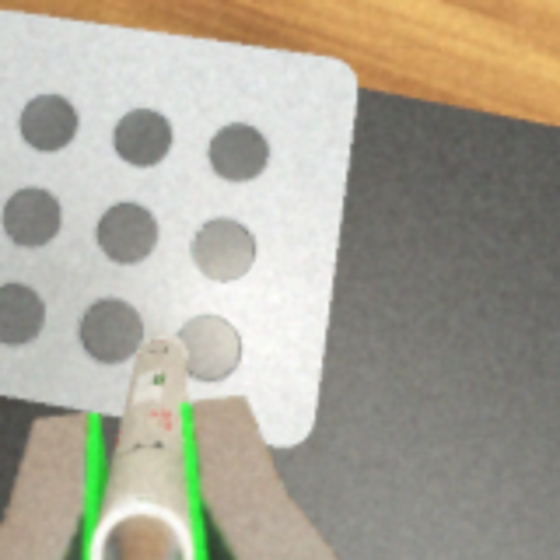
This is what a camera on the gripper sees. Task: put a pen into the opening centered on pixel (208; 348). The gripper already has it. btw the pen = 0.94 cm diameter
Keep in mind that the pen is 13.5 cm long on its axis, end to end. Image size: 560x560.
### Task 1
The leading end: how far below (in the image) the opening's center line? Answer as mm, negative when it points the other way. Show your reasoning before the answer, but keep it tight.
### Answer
Leading end at (162, 353), opening at (208, 348)
Gap along the axis ≈ 6.5 mm
Pushed straight in, it lands at (163, 353)
Its miss has a component of 4.7 px down in the image
Scale that way ≈ 5.31 px/mm
Offset = 4.7 / 5.31 = 0.9 mm
Answer: 0.9
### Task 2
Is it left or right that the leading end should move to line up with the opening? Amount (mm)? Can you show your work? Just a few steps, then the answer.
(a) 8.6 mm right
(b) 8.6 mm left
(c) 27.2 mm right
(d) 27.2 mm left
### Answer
Leading end at (162, 353), opening at (208, 348)
Gap along the axis ≈ 6.5 mm
Pushed straight in, it lands at (163, 353)
Its miss has a component of 44.7 px left
Scale that way ≈ 5.18 px/mm
Offset = 44.7 / 5.18 = 8.6 mm
Answer: a
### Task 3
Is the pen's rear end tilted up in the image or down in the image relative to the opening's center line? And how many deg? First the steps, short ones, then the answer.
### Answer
Leading end at (162, 353)
50 mm back along its center line: (156, 407)
If it were straight, that would be at (146, 361)
The difference has a component of 46.3 px down in the image
At about 6.95 px/mm, that's 46.3 / 6.95 = 6.7 mm
Its rear end leans asin(6.7 / 50) = 8° that way, so its leading end points up in the image
Answer: Down, 8°
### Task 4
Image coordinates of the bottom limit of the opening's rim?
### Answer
(208, 379)
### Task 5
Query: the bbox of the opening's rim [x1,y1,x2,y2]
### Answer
[177, 317, 238, 379]
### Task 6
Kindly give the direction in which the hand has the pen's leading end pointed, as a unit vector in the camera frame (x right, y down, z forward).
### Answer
[0.06, 0.08, 1.00]
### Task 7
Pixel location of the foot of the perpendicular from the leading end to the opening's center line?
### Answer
(207, 349)
